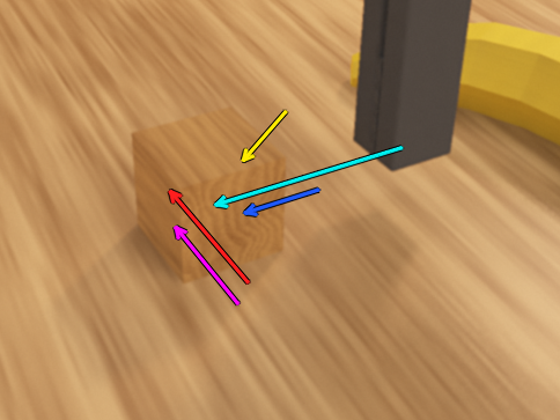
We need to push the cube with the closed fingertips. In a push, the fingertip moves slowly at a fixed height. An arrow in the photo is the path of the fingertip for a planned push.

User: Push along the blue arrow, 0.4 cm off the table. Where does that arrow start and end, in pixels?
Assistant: From (318, 189) to (245, 212)

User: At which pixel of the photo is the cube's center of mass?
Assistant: (208, 192)

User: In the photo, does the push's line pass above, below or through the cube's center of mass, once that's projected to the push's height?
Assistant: Through it

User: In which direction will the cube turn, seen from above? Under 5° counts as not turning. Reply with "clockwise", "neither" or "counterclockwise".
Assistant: neither
